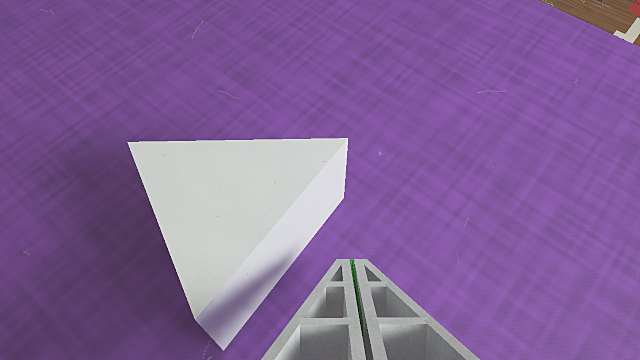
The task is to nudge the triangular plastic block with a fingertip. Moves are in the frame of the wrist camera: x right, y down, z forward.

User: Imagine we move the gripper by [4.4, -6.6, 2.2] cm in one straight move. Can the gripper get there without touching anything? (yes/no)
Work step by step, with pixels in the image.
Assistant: Path of the gripper's tip: [351, 269] to [457, 93]
Height above the table: 2.2 cm to 3.7 cm
Nothing is in the way.
Answer: yes
